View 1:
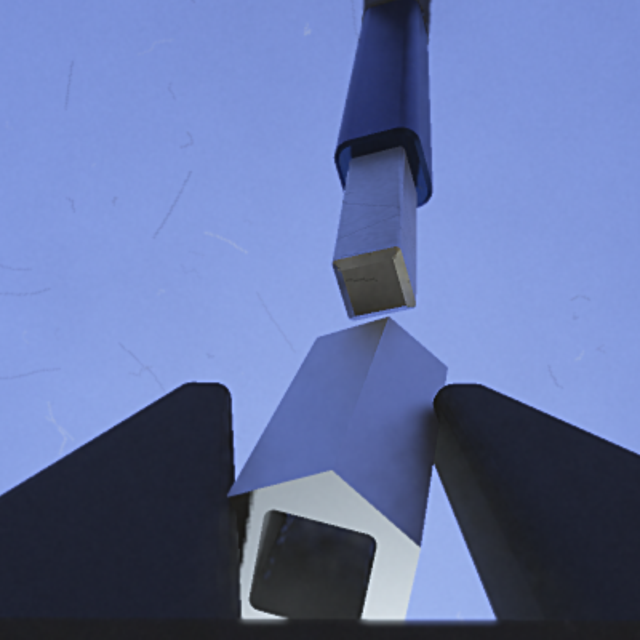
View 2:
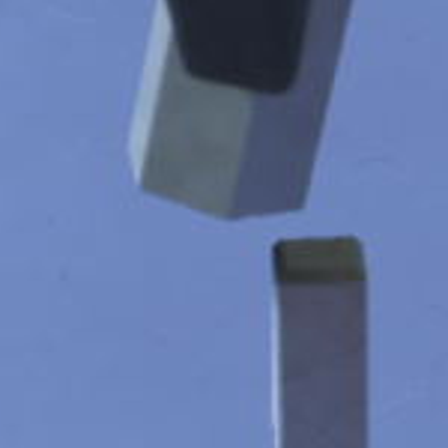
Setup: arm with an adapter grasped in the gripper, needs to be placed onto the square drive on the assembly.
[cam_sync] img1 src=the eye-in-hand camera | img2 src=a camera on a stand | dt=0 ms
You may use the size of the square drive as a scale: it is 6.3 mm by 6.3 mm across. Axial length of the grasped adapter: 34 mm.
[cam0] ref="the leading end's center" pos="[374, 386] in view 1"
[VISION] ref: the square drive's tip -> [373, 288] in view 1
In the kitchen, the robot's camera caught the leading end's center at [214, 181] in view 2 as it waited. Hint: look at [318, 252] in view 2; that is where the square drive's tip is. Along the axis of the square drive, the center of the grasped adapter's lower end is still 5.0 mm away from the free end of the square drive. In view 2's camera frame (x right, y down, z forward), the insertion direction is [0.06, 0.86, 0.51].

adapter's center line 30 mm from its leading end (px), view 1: [322, 540]
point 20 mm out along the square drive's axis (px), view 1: [364, 407]
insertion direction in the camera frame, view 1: [0.17, -0.41, 0.89]
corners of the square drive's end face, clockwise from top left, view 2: [278, 237], [354, 234], [360, 268], [282, 271]
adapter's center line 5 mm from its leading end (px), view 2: [228, 115]
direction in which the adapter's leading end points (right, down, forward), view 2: [-0.17, 0.86, 0.49]
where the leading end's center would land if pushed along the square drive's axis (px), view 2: [215, 246]
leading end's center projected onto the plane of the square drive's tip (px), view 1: [376, 358]
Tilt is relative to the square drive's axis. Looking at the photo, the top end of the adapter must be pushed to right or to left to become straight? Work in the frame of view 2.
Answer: left
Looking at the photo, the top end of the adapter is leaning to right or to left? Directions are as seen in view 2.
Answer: right
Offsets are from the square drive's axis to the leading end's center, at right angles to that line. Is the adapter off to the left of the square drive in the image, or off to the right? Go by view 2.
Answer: It's off to the left.
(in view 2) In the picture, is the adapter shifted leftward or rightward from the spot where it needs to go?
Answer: It's shifted leftward.
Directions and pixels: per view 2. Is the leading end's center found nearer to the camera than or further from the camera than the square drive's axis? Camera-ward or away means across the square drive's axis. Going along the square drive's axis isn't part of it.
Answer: further
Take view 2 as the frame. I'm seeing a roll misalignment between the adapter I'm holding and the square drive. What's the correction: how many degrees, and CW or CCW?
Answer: 25° CCW
